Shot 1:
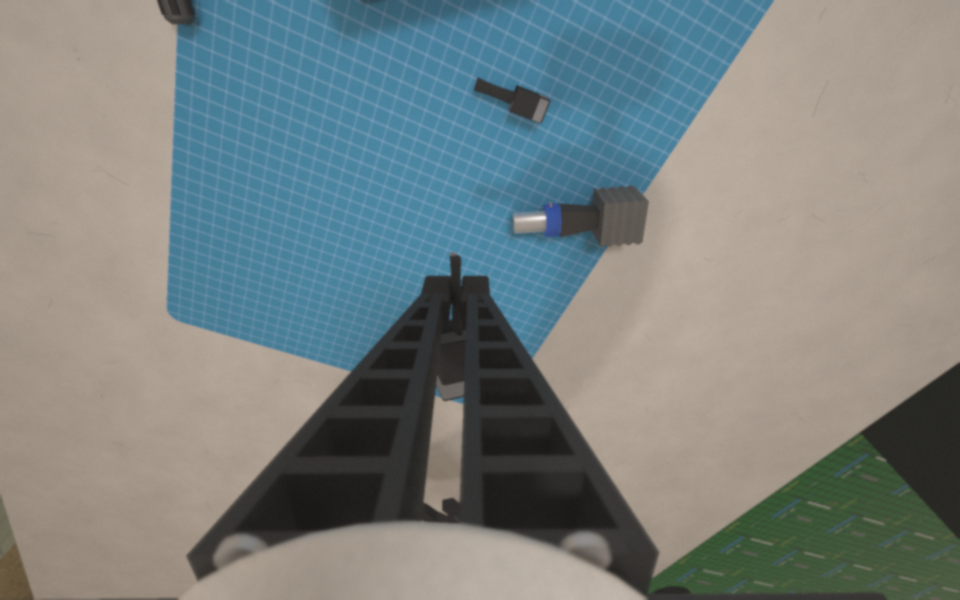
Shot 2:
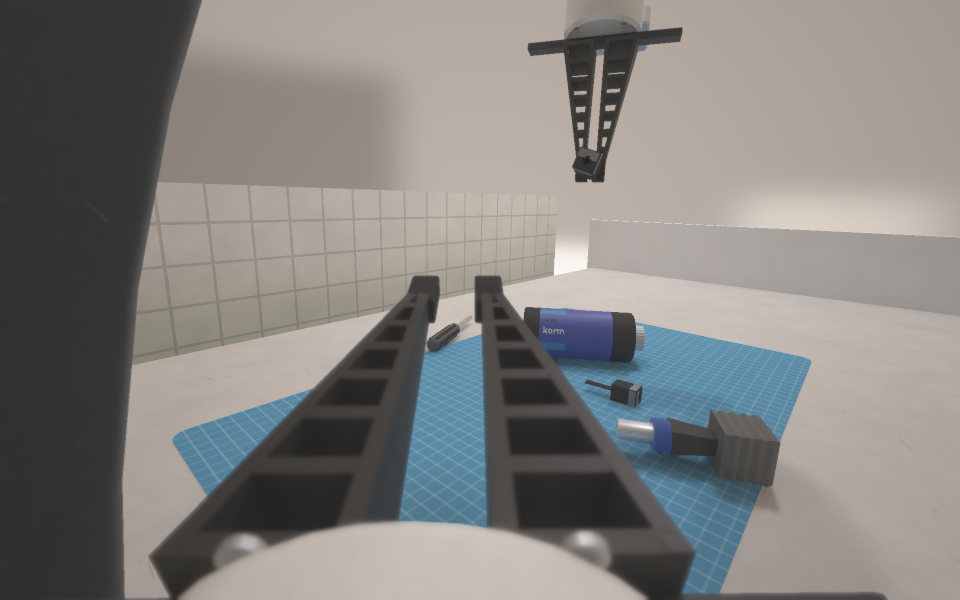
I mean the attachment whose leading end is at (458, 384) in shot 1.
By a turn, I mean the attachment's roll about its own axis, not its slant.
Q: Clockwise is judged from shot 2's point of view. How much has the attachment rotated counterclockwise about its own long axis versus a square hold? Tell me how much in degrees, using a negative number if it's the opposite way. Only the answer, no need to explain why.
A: -19
